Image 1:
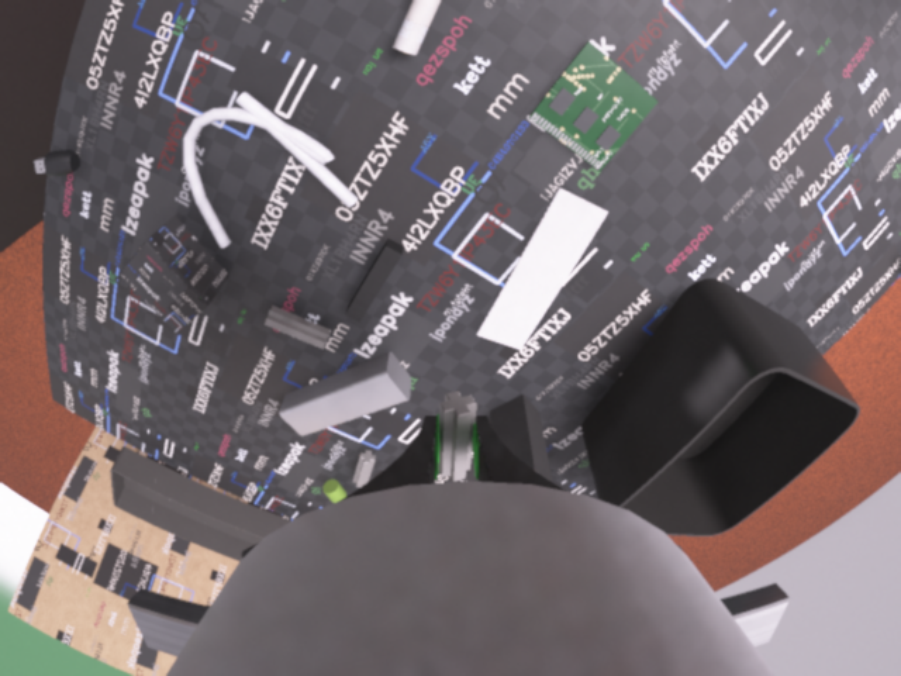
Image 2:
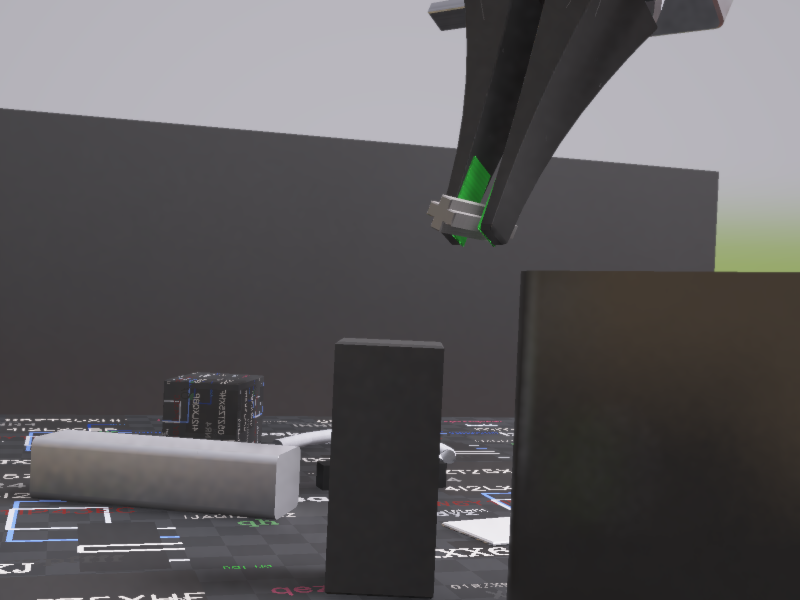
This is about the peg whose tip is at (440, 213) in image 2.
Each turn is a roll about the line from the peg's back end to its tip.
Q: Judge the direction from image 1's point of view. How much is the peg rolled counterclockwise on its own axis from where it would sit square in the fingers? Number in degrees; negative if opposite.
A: 21
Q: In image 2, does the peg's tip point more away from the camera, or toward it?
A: toward
